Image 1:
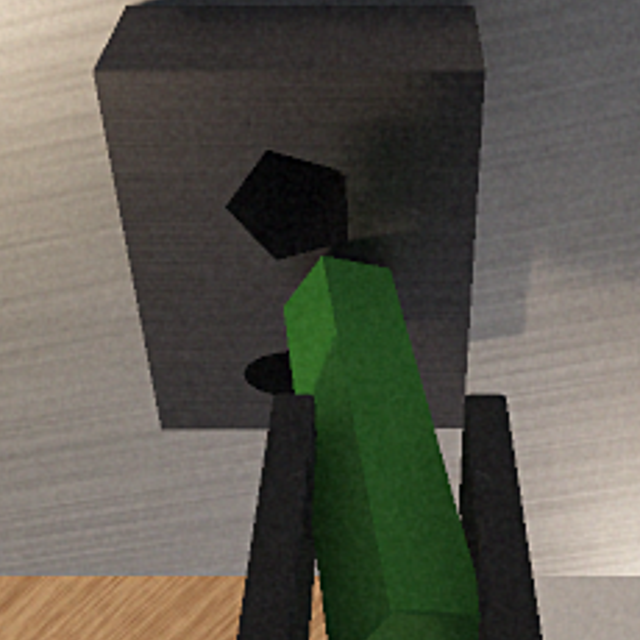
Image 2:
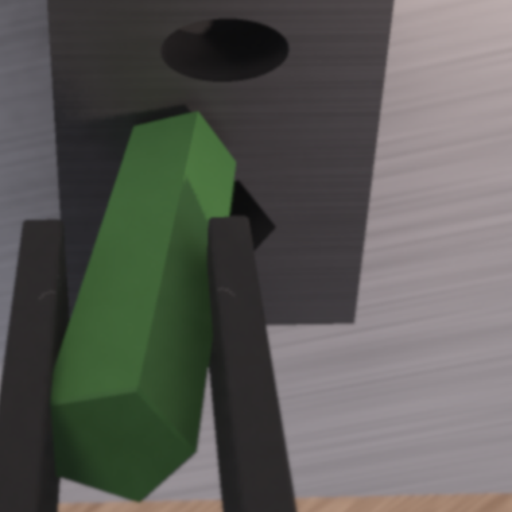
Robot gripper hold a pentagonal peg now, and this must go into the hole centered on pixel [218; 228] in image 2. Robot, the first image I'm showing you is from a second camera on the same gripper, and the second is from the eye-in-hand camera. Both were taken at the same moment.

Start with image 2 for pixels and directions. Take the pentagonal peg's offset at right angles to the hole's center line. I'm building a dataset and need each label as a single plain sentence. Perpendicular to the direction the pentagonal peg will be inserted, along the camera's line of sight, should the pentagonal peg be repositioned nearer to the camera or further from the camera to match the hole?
It should be repositioned further from the camera.
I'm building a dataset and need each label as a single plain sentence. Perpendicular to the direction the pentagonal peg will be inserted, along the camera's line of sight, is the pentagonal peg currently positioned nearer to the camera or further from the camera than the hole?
It is positioned nearer to the camera.
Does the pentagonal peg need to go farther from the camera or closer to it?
Farther from the camera, by 12.3 mm.
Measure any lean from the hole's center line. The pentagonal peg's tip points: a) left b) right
b
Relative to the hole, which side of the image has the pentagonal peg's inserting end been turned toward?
Right
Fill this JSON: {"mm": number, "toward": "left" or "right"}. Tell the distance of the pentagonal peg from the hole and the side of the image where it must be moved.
{"mm": 3.9, "toward": "right"}
